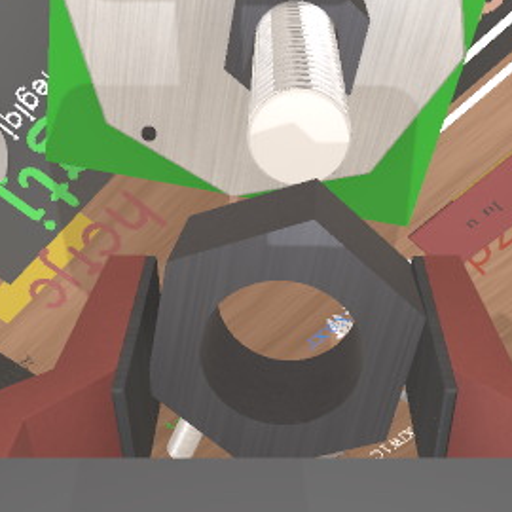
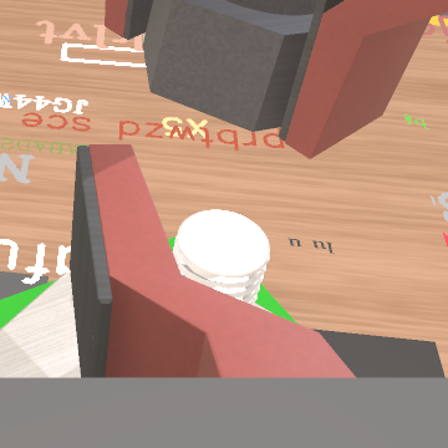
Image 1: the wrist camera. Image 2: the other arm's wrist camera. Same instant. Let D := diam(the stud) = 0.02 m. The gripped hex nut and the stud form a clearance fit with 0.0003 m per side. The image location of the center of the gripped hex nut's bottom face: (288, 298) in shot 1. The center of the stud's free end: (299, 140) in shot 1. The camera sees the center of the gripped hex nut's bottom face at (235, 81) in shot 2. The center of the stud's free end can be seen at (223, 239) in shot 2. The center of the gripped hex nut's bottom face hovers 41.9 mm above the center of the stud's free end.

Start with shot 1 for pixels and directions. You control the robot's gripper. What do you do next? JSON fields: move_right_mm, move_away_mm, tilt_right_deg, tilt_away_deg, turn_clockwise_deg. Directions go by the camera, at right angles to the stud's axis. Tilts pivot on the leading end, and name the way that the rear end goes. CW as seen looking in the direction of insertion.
{"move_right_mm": 2.4, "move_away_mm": -5.7, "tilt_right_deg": 3, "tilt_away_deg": 10, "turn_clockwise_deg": 0}
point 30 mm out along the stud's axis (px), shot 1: (302, 222)
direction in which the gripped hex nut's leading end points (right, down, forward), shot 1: [0.05, -0.43, 0.90]
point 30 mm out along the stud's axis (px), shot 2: (252, 127)
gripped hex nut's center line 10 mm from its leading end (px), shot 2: (250, 29)
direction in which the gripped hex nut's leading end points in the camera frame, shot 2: [-0.12, 0.82, 0.56]
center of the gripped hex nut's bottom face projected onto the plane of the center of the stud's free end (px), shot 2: (197, 245)
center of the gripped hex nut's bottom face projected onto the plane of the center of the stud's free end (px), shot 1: (287, 168)
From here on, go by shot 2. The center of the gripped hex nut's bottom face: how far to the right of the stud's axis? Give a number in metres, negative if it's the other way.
-0.005
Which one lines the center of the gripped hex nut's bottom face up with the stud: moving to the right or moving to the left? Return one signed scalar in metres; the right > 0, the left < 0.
0.005
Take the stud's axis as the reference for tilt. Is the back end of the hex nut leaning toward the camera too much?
No
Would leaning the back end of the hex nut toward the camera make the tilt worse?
No
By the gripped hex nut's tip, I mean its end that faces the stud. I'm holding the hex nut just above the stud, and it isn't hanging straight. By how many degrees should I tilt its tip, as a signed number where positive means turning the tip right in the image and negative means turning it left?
3°
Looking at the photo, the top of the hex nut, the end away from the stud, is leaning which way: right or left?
right
